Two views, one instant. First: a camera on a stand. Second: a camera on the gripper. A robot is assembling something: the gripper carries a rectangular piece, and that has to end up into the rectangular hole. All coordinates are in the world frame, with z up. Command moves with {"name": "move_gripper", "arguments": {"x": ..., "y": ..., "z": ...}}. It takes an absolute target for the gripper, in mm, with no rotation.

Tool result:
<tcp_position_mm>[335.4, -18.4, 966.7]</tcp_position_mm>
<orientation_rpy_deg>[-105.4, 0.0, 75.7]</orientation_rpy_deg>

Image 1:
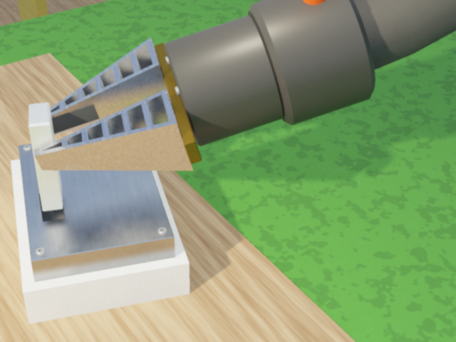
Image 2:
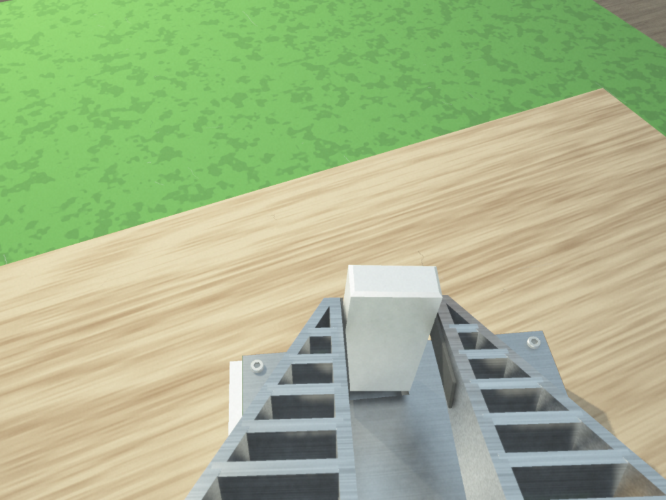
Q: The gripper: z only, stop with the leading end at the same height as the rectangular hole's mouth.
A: {"name": "move_gripper", "arguments": {"x": 335.4, "y": -18.4, "z": 962.5}}
